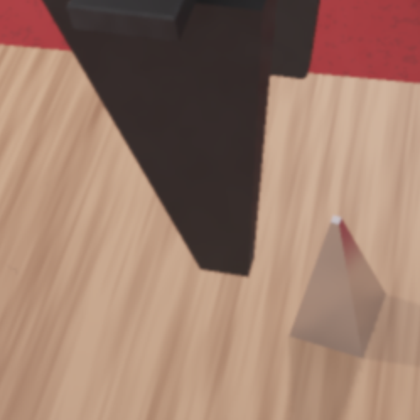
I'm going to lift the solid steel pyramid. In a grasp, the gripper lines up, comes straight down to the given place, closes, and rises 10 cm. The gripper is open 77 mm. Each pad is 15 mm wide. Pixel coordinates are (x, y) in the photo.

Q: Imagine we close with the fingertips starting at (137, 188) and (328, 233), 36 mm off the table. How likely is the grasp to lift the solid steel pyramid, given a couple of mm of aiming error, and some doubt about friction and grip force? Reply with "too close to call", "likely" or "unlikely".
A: unlikely
